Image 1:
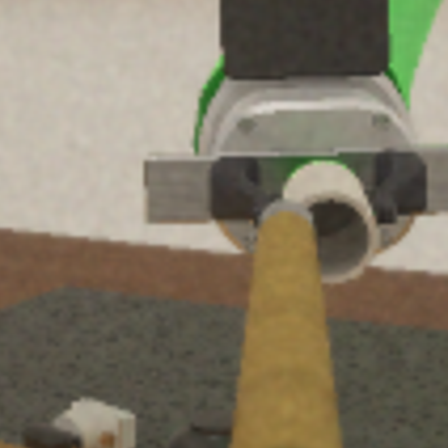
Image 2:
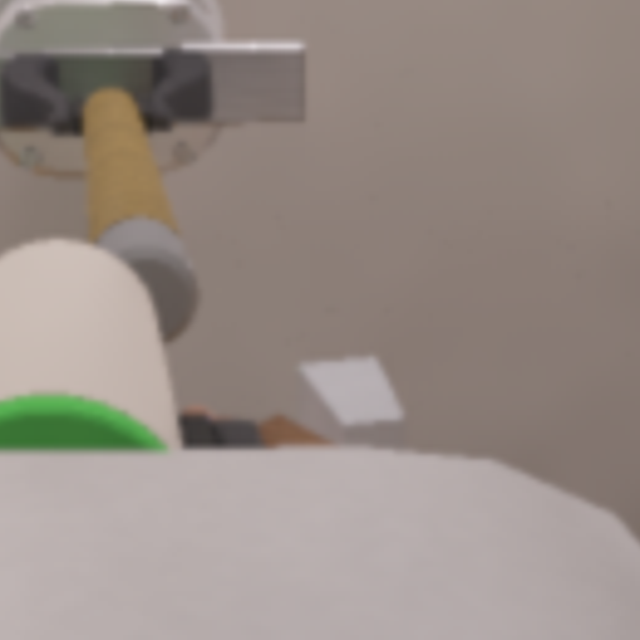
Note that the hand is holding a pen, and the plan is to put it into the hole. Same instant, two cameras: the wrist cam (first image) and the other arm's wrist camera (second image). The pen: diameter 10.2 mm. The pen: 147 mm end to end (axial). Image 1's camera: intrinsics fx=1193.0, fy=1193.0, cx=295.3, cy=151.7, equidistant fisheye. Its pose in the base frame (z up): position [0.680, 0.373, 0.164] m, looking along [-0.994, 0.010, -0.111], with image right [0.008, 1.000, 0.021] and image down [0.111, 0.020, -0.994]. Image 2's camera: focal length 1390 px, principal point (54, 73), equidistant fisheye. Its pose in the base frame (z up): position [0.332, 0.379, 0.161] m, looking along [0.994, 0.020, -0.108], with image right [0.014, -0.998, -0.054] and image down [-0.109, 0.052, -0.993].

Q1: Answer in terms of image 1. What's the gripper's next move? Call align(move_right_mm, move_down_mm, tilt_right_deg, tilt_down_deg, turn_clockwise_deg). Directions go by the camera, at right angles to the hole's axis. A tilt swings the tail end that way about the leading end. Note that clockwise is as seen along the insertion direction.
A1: align(8.3, 2.8, 0, 0, 0)
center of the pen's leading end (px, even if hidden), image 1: (286, 225)
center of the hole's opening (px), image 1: (330, 238)
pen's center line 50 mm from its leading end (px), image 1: (286, 285)
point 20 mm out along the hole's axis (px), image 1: (334, 260)
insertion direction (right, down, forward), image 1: [-0.01, -0.12, 0.99]
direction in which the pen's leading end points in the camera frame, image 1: [-0.01, -0.12, 0.99]
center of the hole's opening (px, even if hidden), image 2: (58, 334)
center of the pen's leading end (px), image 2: (145, 300)
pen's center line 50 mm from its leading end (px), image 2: (126, 198)
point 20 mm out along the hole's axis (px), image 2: (60, 281)
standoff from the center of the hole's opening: 1.1 mm
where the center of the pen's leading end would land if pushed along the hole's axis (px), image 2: (146, 303)
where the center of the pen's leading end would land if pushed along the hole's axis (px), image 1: (286, 224)
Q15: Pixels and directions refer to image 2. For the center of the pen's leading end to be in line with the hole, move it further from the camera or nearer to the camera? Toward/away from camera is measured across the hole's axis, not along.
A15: further
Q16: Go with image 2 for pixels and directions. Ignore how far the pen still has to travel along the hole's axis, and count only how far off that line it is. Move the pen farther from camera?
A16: Yes
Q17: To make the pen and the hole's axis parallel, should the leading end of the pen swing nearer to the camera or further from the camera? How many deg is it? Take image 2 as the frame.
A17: 0°
